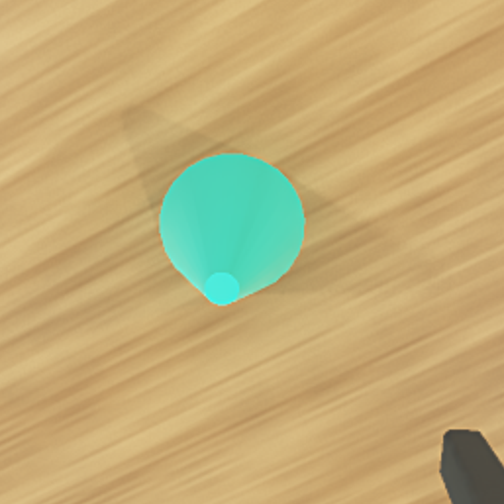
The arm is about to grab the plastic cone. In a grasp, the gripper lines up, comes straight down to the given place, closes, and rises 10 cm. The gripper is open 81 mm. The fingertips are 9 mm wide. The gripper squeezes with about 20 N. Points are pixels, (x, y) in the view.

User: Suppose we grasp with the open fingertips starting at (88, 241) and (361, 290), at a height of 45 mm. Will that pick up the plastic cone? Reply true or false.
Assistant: true
